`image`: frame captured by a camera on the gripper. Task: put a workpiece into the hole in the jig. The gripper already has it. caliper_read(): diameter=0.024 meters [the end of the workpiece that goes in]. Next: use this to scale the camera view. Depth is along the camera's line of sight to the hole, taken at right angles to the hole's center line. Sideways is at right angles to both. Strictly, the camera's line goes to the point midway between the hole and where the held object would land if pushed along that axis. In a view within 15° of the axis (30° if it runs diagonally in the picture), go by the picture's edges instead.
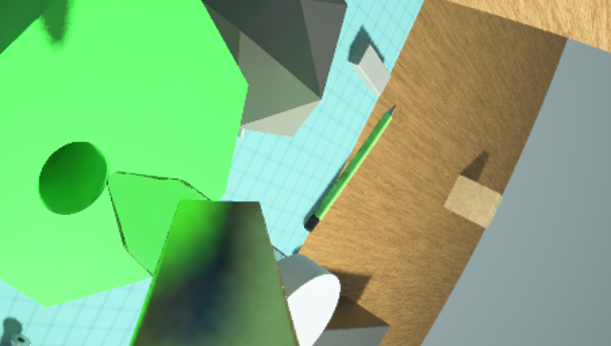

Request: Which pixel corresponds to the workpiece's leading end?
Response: [115, 180]
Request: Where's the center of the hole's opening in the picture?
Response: [74, 178]
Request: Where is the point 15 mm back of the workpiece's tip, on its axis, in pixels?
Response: [145, 206]
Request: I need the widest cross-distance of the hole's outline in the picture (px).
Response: 77
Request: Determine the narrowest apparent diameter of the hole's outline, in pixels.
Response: 60
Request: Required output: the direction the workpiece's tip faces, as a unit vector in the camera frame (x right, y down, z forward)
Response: [-0.65, -0.39, 0.65]
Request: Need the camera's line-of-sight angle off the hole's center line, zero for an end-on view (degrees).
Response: 39
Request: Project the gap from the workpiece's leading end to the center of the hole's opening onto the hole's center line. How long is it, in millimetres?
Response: 26.1 mm
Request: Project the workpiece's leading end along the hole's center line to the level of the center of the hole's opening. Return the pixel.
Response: [73, 144]
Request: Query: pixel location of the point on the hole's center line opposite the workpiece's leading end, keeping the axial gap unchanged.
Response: [116, 216]
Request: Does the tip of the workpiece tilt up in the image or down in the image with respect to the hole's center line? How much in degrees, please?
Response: 2 deg up
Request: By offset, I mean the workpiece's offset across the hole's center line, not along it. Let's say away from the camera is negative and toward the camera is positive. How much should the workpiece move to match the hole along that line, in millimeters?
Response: -9.4 mm
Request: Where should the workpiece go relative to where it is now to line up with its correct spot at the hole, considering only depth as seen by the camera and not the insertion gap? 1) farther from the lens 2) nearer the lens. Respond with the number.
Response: 1
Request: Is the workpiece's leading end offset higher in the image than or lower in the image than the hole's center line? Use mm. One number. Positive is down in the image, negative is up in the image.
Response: -7.8
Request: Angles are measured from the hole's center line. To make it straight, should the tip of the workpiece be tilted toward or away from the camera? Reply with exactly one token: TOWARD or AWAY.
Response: AWAY
